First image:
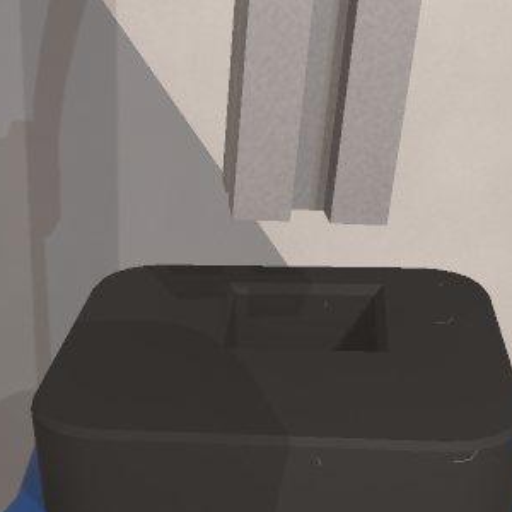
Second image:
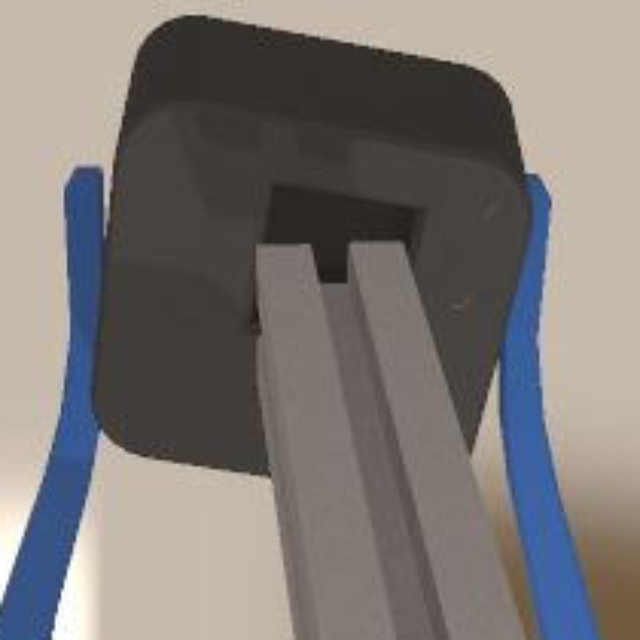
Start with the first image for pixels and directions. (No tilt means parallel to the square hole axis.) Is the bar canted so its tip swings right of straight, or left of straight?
Left
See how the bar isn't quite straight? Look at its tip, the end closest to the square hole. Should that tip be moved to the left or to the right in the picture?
Right
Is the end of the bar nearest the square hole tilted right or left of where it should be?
left
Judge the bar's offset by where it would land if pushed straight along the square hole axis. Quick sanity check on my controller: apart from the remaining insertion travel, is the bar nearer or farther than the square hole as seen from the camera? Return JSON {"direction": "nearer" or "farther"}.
{"direction": "farther"}
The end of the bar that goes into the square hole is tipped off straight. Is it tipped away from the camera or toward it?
toward
